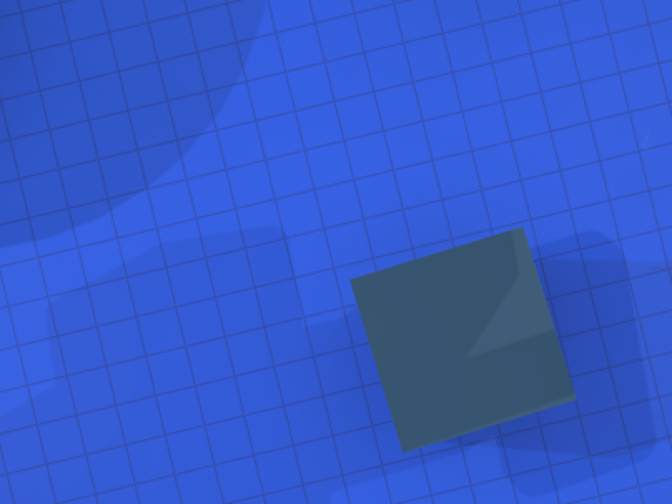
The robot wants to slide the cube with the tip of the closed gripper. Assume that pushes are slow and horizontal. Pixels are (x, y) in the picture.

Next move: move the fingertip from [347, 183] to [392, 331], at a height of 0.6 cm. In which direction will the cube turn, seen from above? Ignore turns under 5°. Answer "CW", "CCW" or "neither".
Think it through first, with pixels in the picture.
In the picture, it goes mostly down.
The center of mass is at [459, 344]. Projected to the push's height, it's at [457, 348].
The push's line passes left of the center of mass.
Pushing down, left of the center of mass, turns it counterclockwise.
Answer: CCW
